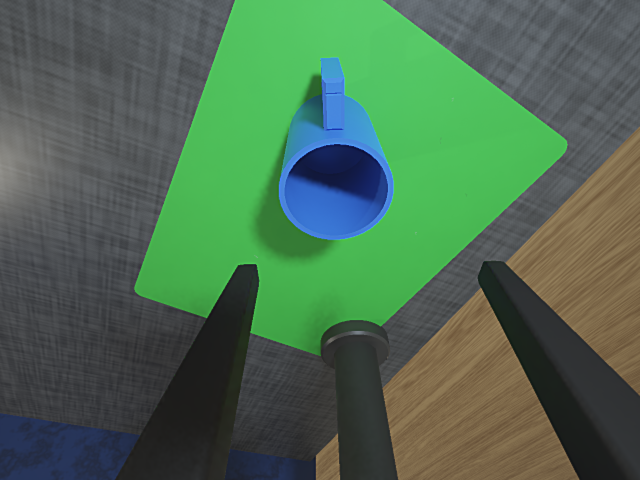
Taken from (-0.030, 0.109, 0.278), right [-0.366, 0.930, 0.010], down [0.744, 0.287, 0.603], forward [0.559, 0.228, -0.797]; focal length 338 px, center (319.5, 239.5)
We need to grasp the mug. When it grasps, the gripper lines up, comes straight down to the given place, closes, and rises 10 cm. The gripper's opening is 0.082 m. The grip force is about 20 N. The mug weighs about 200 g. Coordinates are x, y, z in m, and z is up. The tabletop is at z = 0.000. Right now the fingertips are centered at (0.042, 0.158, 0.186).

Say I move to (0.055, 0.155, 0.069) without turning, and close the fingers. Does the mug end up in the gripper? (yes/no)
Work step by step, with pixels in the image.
Open fingertips: (272, 165) and (396, 164)
Their height above the table: 0.069 m
Way in: clear.
The fingers overlap it by 0.026 m from their tips.
Width at the pads: 0.068 m
Once gripped, the pads press on it head-on.
Weight: about 200 g
Center of mass: (332, 149), 0.002 m horizontally from the middle of where it's gripped
The pads can hold that.
Answer: yes

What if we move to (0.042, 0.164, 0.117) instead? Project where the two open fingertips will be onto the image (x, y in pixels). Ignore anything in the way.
(286, 188) and (439, 186)

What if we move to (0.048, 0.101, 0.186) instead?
(89, 240) and (331, 237)
